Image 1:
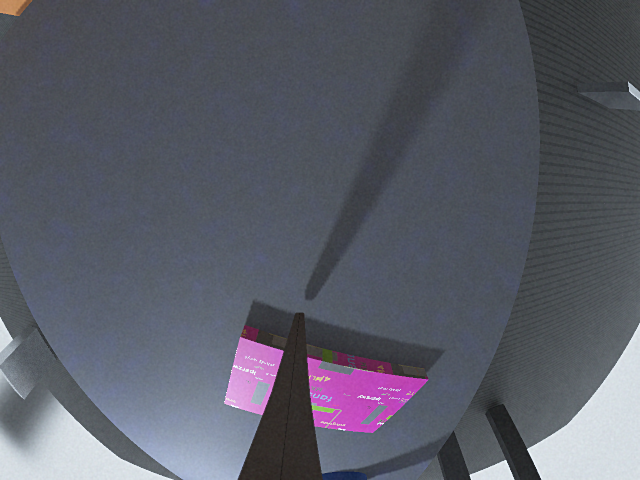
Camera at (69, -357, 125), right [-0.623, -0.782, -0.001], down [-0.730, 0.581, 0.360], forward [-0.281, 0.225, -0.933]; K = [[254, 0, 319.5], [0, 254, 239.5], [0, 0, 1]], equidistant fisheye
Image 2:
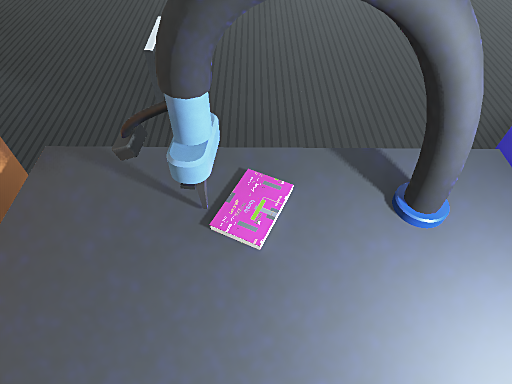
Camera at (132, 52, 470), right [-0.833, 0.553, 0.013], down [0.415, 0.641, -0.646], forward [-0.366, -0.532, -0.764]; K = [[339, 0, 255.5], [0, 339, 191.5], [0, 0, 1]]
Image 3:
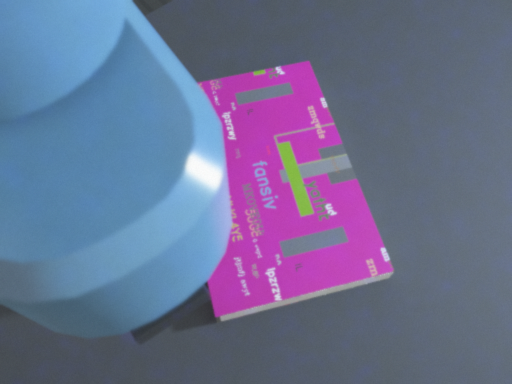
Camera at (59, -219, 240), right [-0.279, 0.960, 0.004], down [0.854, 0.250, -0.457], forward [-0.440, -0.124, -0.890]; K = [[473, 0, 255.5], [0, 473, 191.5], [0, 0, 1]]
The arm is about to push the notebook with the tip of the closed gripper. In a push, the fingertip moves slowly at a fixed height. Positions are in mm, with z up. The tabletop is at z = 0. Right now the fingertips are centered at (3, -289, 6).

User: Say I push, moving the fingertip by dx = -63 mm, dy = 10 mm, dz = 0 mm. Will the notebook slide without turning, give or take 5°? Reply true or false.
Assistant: false
